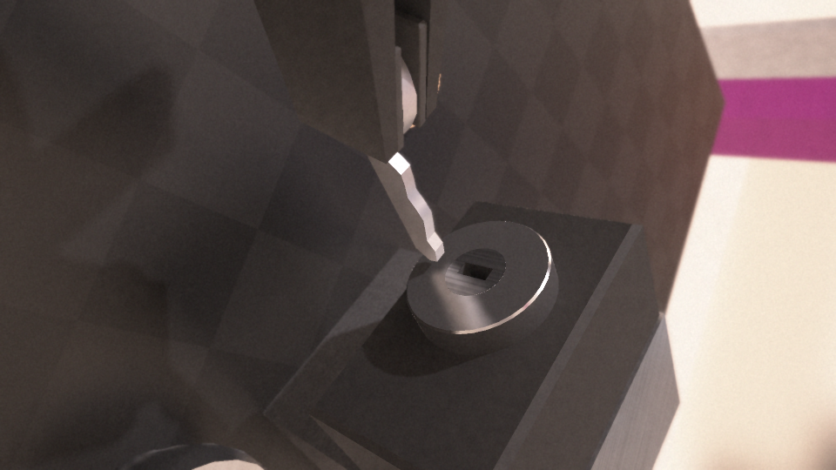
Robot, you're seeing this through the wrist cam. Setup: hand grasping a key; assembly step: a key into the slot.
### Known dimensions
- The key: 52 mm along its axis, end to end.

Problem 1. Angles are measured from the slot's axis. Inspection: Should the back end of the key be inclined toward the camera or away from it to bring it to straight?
The back end should be inclined 3° toward the camera.

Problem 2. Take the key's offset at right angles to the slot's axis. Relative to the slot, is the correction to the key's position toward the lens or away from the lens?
Toward the lens

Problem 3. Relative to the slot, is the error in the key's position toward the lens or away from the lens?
Away from the lens

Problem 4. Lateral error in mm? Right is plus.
-5.5 mm

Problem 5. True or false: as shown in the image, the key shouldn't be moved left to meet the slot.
True
